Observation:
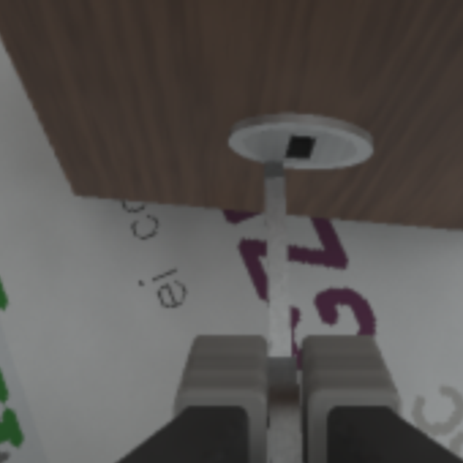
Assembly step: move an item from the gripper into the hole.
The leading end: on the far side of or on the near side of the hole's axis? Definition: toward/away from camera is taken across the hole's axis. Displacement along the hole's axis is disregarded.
far side

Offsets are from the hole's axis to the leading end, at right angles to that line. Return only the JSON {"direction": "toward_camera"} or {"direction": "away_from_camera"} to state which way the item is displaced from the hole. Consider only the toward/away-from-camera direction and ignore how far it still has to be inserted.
{"direction": "away_from_camera"}

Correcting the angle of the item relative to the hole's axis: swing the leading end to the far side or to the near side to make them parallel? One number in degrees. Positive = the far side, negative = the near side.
-2

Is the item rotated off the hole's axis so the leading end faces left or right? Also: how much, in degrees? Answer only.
left, 6 deg
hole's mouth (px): (300, 147)
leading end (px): (273, 167)
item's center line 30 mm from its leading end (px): (282, 389)
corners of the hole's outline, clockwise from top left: (290, 134), (317, 137), (309, 159), (284, 157)
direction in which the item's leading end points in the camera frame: [-0.03, -0.92, 0.39]

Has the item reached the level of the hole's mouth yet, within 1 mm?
yes
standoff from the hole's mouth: 0.03 cm
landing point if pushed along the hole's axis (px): (273, 164)
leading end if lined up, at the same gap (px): (300, 150)
